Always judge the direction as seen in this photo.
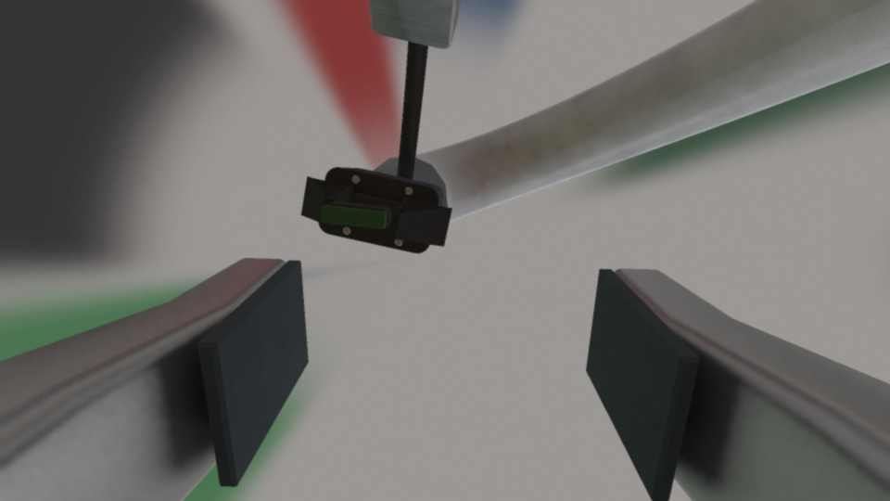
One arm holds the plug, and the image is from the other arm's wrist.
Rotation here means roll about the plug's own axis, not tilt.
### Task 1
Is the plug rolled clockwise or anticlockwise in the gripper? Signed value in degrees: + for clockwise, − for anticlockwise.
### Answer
-6
